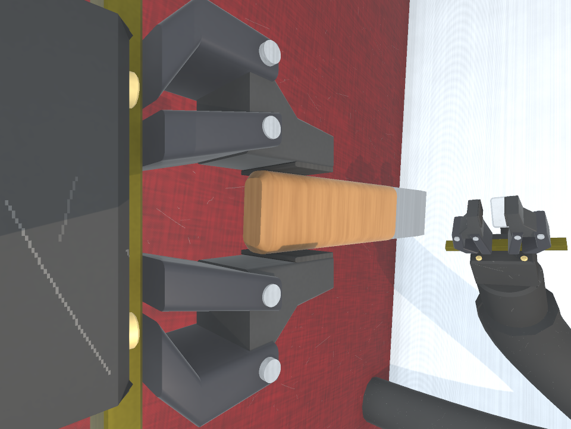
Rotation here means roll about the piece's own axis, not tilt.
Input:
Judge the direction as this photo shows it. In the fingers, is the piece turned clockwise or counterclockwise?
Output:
Clockwise

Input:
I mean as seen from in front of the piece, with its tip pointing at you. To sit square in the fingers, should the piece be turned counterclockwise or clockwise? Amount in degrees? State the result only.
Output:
3.1 degrees clockwise
